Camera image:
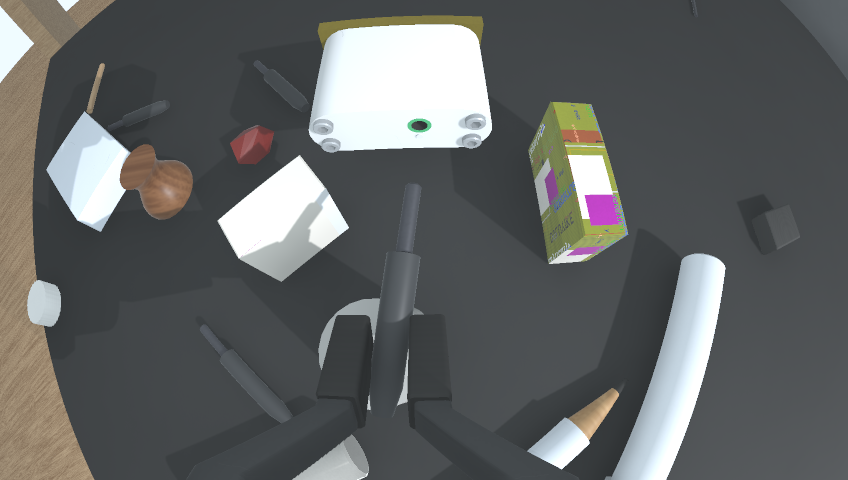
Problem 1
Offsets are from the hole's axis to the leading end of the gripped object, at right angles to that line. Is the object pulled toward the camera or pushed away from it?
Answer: pulled
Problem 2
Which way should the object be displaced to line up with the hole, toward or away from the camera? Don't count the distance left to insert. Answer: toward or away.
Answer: away
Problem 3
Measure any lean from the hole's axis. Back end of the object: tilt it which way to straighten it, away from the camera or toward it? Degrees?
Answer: Toward the camera, 5°
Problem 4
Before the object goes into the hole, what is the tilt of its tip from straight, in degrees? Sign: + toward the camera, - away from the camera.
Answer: +5°
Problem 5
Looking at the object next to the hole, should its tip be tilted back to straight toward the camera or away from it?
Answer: Its tip should be tilted back away from the camera.
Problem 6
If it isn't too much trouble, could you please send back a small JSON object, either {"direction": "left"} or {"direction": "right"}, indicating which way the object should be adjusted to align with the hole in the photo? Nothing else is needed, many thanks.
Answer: {"direction": "right"}
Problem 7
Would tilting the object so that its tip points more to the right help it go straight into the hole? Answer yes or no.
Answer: no
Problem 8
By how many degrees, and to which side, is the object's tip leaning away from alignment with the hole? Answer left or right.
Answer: 8 degrees, right
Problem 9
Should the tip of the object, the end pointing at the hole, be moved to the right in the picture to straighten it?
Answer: No
